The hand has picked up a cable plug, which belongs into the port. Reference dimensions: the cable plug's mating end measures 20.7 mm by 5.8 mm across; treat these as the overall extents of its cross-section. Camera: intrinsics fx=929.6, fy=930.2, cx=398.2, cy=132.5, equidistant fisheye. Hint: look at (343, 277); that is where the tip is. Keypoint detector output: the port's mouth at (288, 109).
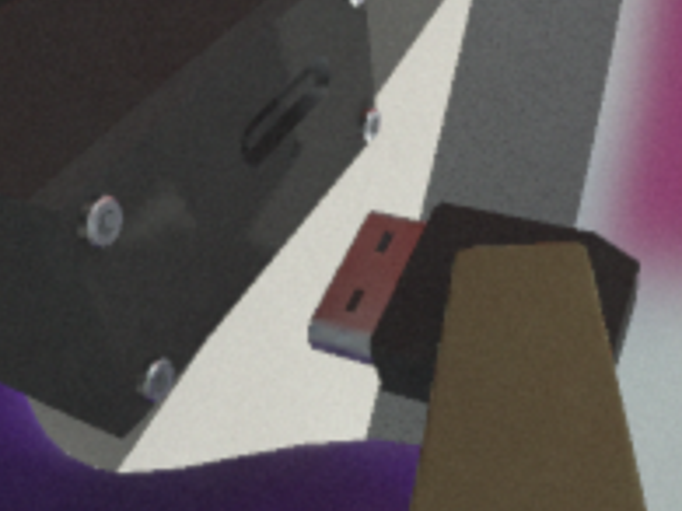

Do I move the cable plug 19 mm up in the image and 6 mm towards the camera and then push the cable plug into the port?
No. Roll the cable plug 11° clockwise, as seen from its tail end. Then make that move, and guide it straight in.

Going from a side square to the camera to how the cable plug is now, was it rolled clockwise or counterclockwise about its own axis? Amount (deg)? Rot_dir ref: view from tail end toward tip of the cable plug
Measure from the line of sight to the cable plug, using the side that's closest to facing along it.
Clockwise, 33°
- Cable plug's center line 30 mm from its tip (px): (582, 333)
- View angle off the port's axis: 60°
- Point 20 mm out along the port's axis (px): (441, 137)
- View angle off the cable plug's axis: 67°
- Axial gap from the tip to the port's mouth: 9 mm
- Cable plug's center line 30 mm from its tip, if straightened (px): (581, 336)
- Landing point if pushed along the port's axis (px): (279, 260)
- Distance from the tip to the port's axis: 20 mm
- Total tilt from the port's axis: 1°
